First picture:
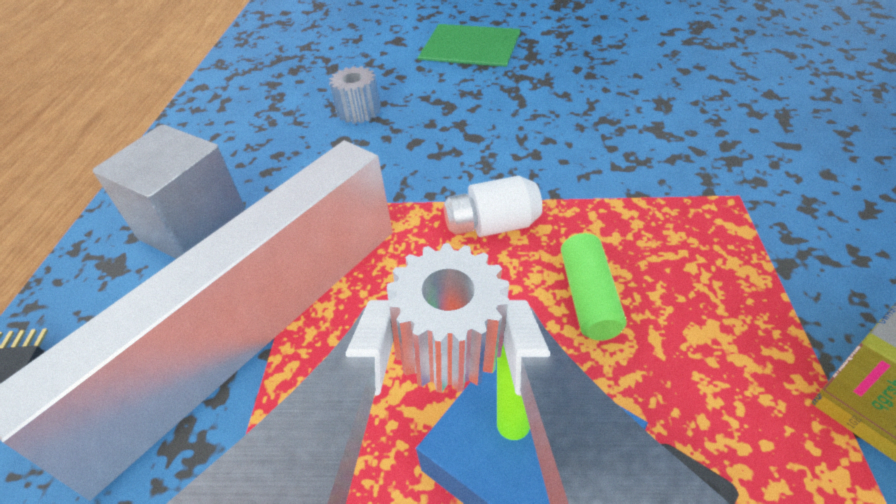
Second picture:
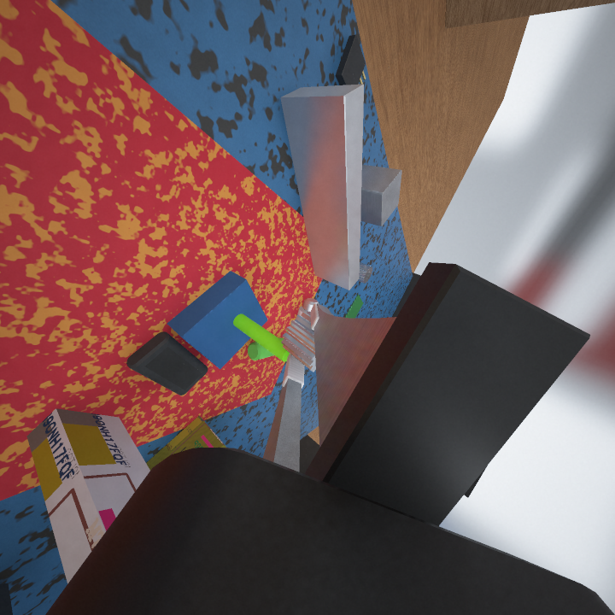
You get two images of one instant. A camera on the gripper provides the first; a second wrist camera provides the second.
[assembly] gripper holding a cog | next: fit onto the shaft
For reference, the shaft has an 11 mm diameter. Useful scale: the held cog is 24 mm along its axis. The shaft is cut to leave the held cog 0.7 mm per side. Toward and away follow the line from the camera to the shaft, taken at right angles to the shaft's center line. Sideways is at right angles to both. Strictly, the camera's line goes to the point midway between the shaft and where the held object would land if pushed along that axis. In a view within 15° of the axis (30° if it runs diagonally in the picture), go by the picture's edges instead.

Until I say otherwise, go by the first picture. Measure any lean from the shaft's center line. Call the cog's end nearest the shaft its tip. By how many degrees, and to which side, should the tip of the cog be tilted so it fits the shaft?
4° to the right
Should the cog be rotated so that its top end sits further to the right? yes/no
no
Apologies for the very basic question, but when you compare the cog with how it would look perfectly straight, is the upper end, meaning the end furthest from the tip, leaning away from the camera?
No
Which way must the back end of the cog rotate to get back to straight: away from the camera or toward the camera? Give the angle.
Away from the camera, 2°
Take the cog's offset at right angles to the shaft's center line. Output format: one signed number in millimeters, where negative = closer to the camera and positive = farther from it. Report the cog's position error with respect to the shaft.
-3
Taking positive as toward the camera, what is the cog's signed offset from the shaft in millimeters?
+3 mm
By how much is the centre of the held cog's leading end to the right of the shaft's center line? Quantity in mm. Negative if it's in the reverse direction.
-18
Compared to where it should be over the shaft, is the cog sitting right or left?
left
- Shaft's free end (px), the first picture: (517, 336)
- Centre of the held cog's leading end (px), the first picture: (448, 343)
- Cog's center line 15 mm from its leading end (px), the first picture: (448, 310)
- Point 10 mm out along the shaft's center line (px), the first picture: (518, 313)
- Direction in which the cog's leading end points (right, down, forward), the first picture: [0.00, 0.66, 0.75]
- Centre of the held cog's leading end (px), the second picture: (298, 330)
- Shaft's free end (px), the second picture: (288, 354)
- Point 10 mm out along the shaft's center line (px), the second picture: (299, 362)
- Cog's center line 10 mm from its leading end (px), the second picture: (309, 339)
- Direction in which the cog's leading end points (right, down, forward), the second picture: [-0.73, -0.47, 0.49]
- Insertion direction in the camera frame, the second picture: [-0.77, -0.42, 0.47]
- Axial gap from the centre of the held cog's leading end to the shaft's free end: 1 mm
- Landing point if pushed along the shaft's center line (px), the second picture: (296, 329)
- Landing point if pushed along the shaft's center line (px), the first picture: (448, 345)
